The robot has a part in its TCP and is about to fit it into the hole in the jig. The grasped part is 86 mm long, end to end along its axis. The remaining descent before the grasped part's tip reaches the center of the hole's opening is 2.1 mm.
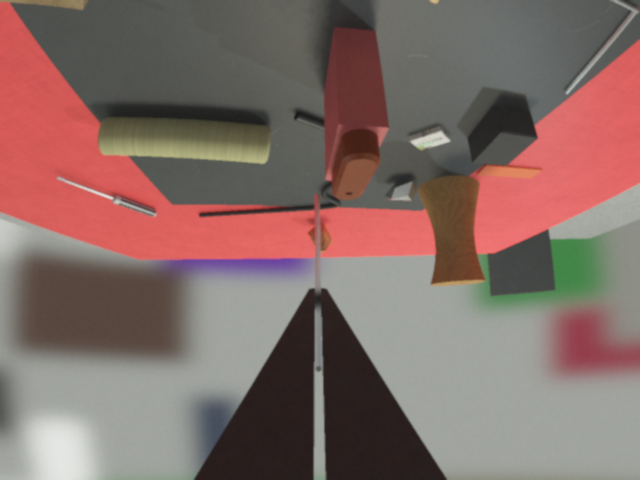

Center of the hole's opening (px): (348, 193)
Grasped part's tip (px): (317, 194)
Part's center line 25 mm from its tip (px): (317, 243)
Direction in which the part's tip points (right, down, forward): [-0.01, -0.98, 0.21]
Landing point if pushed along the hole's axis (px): (317, 191)
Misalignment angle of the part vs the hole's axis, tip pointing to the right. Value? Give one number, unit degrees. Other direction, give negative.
0
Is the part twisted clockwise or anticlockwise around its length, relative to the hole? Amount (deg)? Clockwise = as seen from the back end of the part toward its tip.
Hard to tell from this view: somewhere between 50° clockwise and 26° anticlockwise. A closer look or another angle would help.
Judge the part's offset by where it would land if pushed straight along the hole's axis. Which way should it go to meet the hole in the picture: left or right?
Right
